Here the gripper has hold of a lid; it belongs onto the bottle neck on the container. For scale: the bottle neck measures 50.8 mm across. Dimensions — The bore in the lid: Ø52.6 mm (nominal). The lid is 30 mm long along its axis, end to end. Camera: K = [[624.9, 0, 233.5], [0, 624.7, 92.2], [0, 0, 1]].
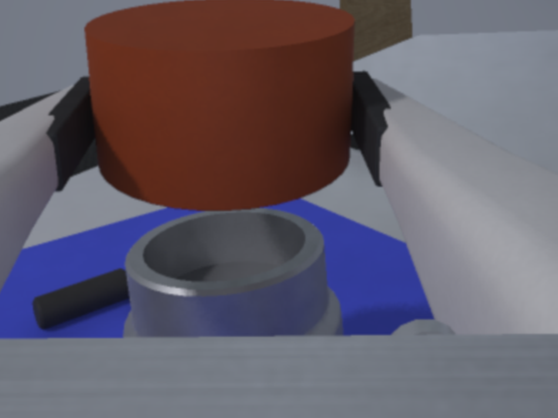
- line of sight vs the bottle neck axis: 67°
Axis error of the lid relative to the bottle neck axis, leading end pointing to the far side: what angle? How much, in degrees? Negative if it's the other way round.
+8
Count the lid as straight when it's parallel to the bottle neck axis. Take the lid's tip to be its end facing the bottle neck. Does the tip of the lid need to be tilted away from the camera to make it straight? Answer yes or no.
no
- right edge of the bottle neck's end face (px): (317, 231)
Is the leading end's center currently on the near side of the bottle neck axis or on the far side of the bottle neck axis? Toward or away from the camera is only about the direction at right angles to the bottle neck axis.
near side
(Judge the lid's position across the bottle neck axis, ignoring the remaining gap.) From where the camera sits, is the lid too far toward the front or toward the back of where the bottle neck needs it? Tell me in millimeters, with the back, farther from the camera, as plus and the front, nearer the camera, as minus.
-17 mm
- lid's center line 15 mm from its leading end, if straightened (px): (217, 85)
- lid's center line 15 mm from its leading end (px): (222, 87)
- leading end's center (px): (224, 152)
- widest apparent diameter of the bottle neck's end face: 192 px
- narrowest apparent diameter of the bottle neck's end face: 79 px
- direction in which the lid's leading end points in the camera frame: [0.03, 0.95, 0.30]
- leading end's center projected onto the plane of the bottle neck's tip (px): (237, 270)
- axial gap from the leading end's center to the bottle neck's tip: 28 mm
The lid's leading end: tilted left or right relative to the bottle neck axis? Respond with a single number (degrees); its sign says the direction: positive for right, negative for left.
-4
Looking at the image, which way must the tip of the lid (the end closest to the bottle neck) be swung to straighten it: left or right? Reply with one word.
right
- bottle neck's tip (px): (224, 242)
